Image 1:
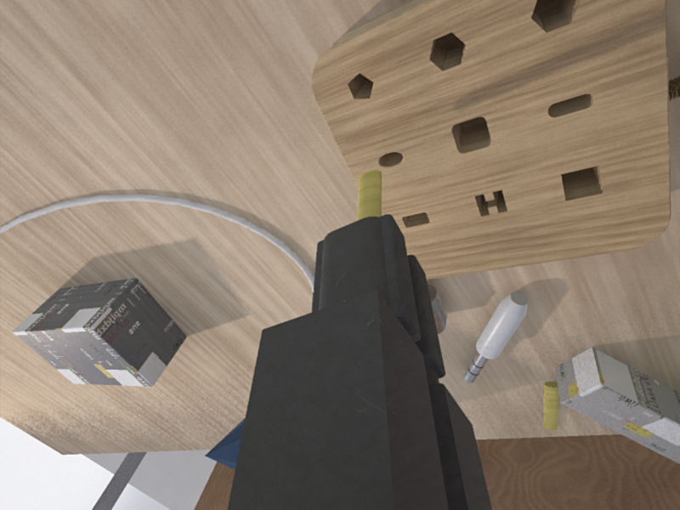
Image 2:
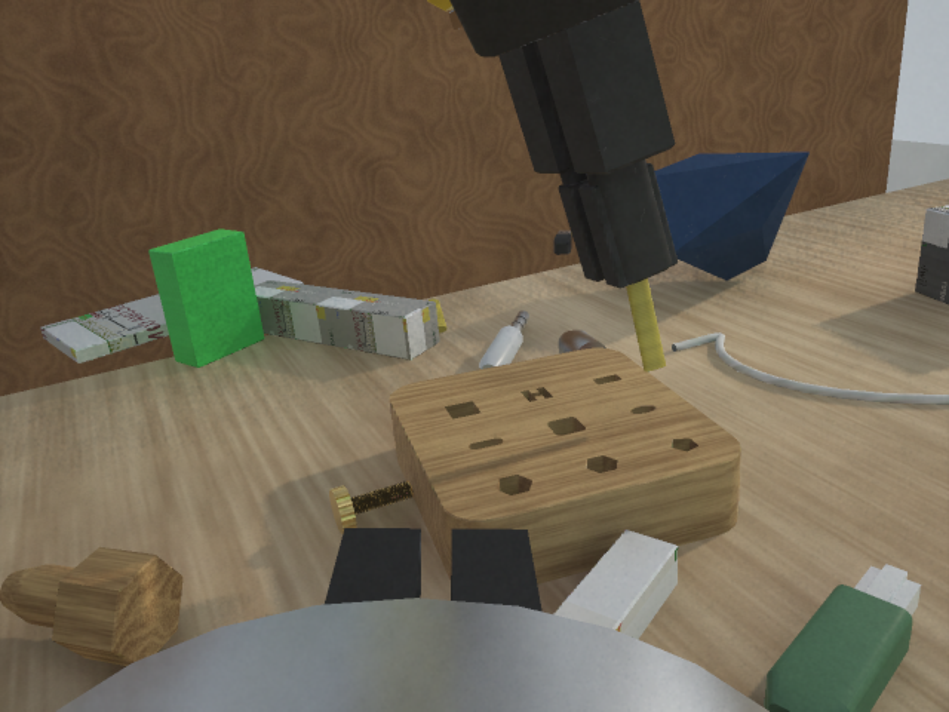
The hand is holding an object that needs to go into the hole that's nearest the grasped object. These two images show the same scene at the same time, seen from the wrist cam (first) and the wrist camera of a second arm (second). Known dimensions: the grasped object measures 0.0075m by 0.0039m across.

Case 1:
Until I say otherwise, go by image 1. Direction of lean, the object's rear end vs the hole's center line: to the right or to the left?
right
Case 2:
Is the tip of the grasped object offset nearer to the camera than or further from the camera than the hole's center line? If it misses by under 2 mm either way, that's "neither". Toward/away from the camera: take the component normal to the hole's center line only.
neither
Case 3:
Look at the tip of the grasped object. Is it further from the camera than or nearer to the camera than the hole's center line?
nearer
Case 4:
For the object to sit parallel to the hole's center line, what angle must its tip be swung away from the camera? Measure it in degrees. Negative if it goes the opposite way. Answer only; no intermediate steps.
9
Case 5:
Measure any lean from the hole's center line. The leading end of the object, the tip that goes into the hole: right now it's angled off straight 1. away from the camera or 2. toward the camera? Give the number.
2
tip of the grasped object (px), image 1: [370, 175]
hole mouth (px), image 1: [390, 160]
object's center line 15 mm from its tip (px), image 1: [369, 211]
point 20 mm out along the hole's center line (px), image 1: [379, 191]
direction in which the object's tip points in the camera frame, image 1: [0.07, -0.80, 0.60]
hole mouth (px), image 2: [642, 409]
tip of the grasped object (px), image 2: [655, 368]
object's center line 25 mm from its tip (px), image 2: [638, 290]
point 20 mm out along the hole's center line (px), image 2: [642, 352]
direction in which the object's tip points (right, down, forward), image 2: [0.24, 0.96, 0.14]
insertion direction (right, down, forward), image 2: [0.08, 0.92, 0.38]
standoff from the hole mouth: 15 mm
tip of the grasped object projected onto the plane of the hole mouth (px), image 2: [655, 412]
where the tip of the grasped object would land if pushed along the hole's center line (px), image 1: [379, 153]
